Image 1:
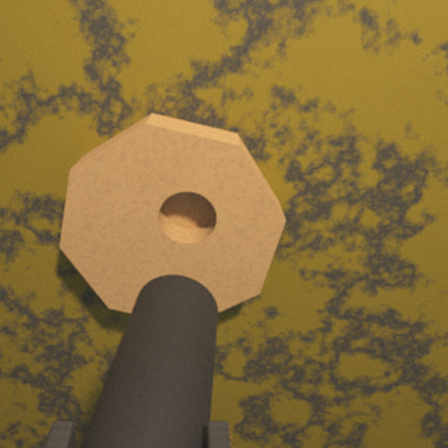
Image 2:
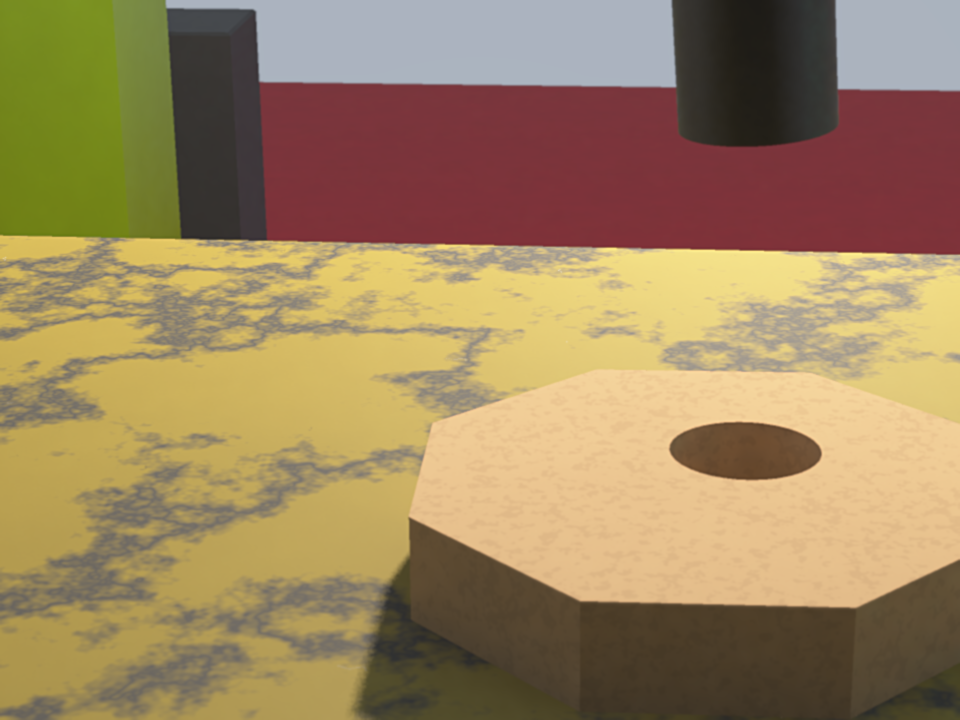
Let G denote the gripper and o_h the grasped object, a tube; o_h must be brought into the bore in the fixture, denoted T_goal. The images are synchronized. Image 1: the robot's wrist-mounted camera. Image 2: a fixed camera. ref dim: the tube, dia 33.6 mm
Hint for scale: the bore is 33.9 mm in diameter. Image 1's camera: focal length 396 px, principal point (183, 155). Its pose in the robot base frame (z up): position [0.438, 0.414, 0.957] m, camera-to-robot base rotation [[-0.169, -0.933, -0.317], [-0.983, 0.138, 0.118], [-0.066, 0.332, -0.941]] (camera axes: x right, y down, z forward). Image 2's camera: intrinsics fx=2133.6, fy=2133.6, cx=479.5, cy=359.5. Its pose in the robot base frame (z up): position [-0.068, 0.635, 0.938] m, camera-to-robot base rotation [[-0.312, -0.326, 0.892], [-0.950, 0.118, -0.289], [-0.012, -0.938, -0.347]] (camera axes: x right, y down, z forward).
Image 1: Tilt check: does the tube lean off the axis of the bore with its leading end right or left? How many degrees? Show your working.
Leading end at (176, 310)
50 mm back along its center line: (149, 429)
If it were straight, that would be at (162, 433)
The difference has a component of 12.4 px left
At about 3.52 px/mm, that's 12.4 / 3.52 = 3.5 mm
Its back end leans asin(3.5 / 50) = 4° that way, so its leading end points right
So: 4° right
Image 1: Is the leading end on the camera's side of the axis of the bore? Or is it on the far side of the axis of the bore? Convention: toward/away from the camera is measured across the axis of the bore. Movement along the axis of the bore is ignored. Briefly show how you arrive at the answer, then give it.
Image 1: leading end at (176, 310), bore at (187, 218)
Image 2: leading end at (758, 126), bore at (745, 450)
Let g be the gap along the axis, d the offset away from image 1's camera, and s the offset to the right in image 1
s ≈ 0.1 mm
In image 1 it looks 36.8 mm out along the axis: 0.48 g + 0.88 d = 36.8
In image 2 it looks 68.0 mm out along the axis: 0.92 g - 0.38 d + 0.07 s = 68.0
Solving: g = 74.4 mm, d = 1.2 mm
So: Far side
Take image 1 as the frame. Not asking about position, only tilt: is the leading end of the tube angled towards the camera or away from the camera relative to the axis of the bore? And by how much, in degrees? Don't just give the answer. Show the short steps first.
If it were straight, the tube would be seen about 41° from end-on
It's seen about 41° from end-on
Its back end leans 41 - 41 = 0°
So: 0°
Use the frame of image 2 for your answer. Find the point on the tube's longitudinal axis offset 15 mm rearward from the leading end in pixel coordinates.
(755, 56)
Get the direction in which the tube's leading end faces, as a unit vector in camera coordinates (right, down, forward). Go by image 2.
[0.08, 0.94, 0.34]
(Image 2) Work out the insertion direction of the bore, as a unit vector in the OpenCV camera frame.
[0.01, 0.94, 0.35]
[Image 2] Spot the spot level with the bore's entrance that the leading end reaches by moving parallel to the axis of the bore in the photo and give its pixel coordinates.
(746, 452)
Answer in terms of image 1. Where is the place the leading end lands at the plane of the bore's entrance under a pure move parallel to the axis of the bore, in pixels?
(187, 220)
